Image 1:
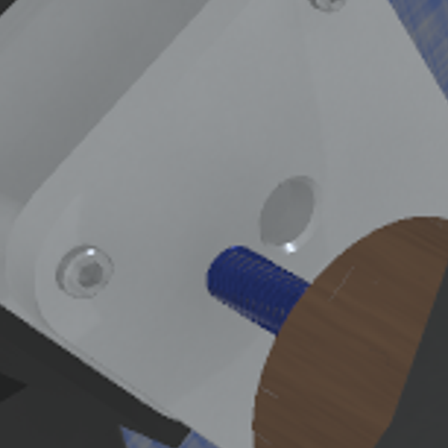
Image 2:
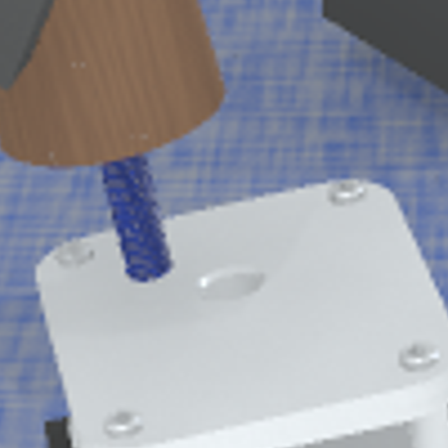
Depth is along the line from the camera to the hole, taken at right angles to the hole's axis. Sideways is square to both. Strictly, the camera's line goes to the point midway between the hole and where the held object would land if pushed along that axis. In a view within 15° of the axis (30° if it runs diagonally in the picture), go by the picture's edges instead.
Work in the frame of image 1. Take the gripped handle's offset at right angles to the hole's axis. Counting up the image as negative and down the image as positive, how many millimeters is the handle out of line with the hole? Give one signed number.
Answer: +8.0 mm

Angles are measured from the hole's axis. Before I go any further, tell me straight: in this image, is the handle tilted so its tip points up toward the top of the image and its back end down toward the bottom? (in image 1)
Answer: Yes

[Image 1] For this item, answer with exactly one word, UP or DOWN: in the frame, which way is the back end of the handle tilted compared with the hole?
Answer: DOWN

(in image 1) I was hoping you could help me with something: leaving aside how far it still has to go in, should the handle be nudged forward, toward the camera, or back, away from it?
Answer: back

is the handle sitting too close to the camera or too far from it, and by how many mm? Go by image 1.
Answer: too close to the camera, 6.1 mm
